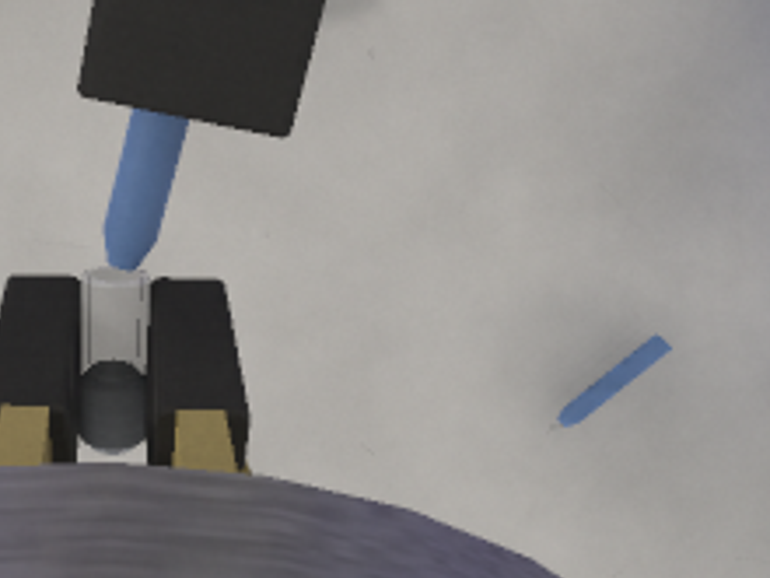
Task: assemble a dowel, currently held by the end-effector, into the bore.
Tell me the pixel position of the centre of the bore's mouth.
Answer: (115, 274)
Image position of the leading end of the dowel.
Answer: (122, 264)
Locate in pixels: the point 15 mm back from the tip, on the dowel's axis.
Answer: (155, 136)
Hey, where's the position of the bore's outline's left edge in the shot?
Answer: (90, 274)
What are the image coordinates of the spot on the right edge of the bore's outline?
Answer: (141, 275)
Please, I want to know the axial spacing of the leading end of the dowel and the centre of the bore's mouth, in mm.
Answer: 4.0 mm
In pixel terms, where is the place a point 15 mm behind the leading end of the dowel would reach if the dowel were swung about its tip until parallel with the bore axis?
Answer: (125, 131)
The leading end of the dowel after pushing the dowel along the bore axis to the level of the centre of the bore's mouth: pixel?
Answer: (121, 298)
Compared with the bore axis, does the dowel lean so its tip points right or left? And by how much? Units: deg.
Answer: Left, 12 degrees
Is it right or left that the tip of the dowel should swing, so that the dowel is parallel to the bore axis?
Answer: Right
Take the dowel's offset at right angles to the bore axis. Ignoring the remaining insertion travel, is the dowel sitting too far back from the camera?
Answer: No.
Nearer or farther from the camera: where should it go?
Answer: farther
